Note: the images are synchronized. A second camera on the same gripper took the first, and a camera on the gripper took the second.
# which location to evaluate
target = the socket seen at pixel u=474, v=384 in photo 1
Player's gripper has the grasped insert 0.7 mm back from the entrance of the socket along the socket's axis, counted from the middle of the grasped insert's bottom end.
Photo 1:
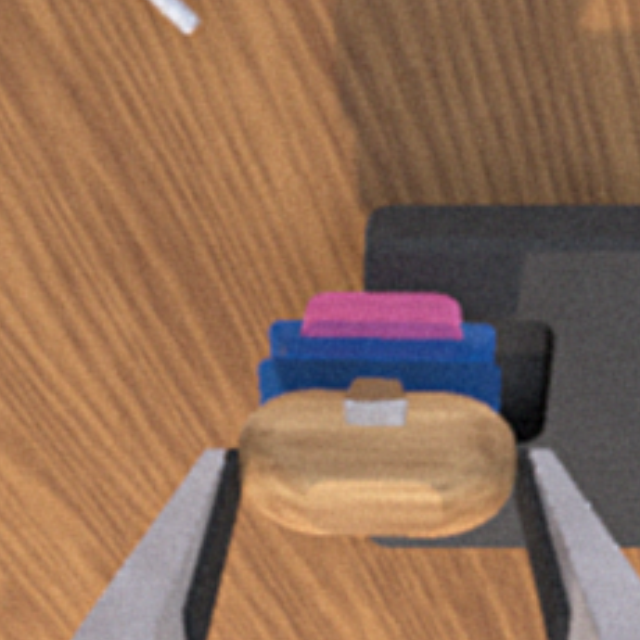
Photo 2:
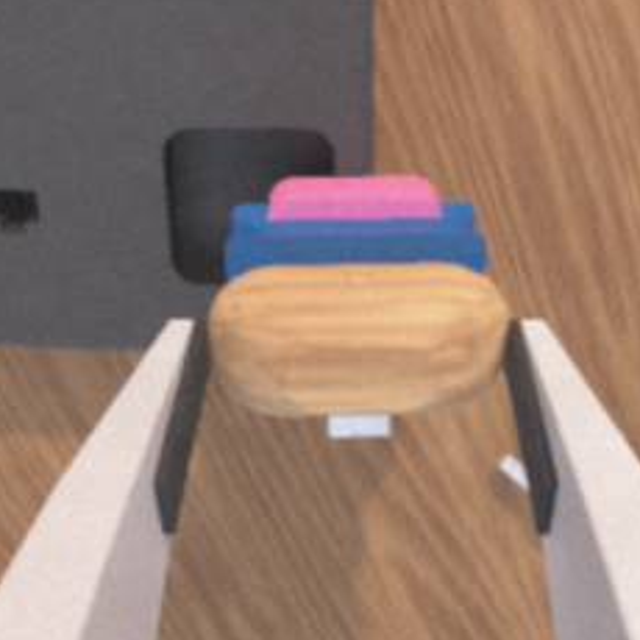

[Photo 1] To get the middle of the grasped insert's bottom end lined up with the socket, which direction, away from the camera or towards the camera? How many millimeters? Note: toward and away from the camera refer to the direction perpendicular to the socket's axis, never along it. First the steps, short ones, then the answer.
Photo 1: leading end at [383, 354], socket at [474, 384]
Photo 2: leading end at [353, 250], socket at [250, 209]
Let g be the gap along the axis, d the offset away from photo 1's camera, and s the offset to the right in photo 1
s ≈ -18.3 mm
In photo 1 it looks -8.7 mm out along the axis: 0.59 g + 0.81 d + 0.07 s = -8.7
In photo 2 it looks 2.1 mm out along the axis: 0.41 g - 0.84 d + 0.35 s = 2.1
Solving: g = 0.8 mm, d = -9.7 mm
Answer: away, 9.7 mm
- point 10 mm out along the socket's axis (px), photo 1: [479, 414]
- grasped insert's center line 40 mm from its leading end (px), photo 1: [374, 490]
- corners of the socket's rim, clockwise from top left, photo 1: [399, 319], [558, 319], [543, 444], [397, 444]
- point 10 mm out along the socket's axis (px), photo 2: [244, 232]
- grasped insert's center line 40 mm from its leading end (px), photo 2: [360, 364]
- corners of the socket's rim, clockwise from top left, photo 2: [160, 128], [334, 128], [336, 286], [173, 284]
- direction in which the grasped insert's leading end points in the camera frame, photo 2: [-0.04, -0.32, 0.95]
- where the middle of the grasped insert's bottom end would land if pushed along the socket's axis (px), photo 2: [353, 248]
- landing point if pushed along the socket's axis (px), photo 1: [383, 353]
